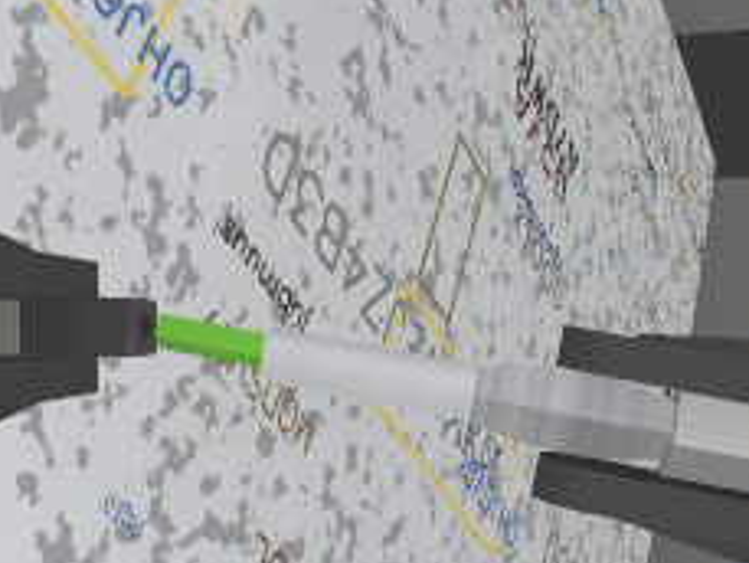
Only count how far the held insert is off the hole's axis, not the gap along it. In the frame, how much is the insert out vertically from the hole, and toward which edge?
0.6 mm, toward the bottom edge
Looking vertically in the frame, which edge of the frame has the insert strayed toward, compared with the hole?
The bottom edge
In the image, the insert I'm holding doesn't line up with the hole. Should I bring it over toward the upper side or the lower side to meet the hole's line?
upper
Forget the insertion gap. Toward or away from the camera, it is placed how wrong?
Too much toward the camera
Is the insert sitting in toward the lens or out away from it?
in
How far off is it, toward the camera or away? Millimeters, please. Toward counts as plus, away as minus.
+1.7 mm
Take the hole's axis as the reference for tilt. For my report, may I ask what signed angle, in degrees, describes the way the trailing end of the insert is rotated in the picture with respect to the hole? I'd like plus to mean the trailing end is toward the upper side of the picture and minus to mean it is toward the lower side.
-10°
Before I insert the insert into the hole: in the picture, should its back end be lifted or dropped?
Lifted
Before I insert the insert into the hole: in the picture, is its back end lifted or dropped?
Dropped
